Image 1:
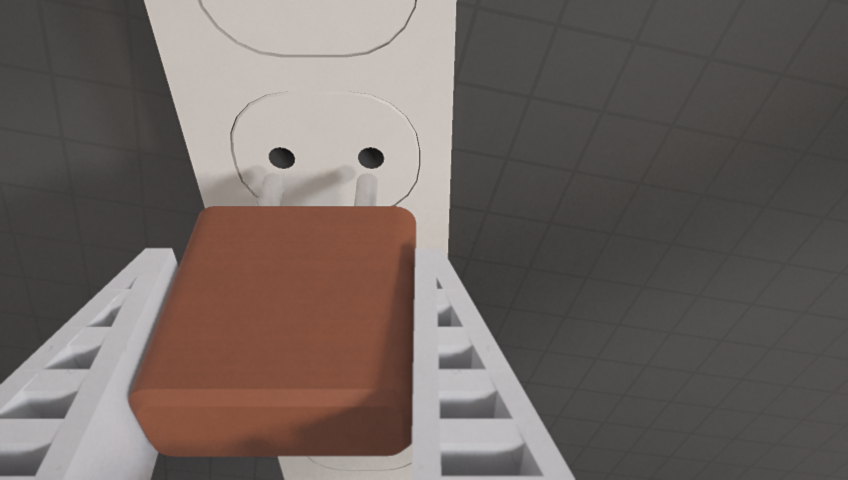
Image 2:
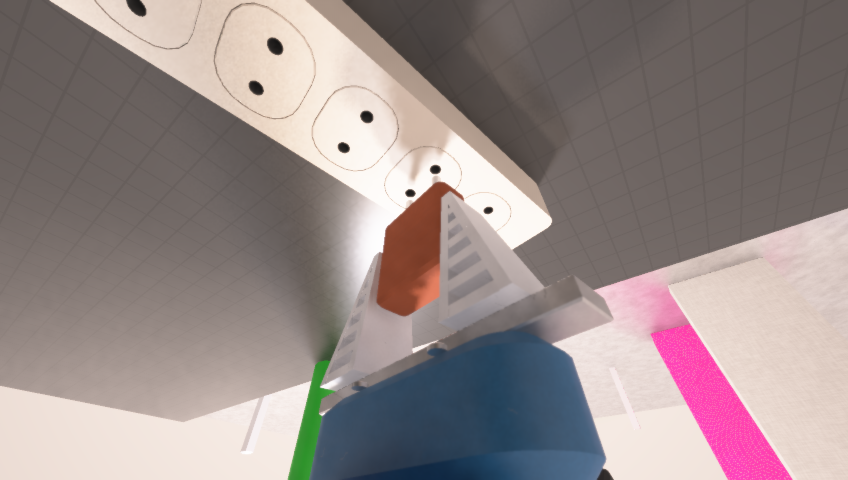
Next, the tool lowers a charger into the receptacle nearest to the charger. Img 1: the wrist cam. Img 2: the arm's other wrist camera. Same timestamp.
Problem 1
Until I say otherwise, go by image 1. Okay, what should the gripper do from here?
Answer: It's lined up and straight, so guide it straight in.

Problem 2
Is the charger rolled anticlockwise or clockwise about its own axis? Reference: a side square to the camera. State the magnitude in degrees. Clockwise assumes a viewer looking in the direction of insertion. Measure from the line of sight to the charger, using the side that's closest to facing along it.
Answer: 14 deg anticlockwise
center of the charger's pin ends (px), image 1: x=321, y=180
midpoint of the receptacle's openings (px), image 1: x=326, y=158
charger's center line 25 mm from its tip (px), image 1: x=305, y=266
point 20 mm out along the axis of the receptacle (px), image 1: x=315, y=219
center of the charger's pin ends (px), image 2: x=422, y=191
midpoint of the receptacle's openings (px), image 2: x=422, y=181
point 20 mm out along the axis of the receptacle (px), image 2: x=422, y=208
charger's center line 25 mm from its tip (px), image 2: x=422, y=227
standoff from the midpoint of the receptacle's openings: 7.7 mm
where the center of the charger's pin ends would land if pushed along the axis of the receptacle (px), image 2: x=422, y=181
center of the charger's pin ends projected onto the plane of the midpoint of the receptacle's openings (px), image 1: x=325, y=158
